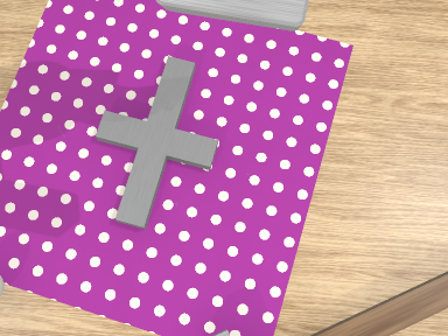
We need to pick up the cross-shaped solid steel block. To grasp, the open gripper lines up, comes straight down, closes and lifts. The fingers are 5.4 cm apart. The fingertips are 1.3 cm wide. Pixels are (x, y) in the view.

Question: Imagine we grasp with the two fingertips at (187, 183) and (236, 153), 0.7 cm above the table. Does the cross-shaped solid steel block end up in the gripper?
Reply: No
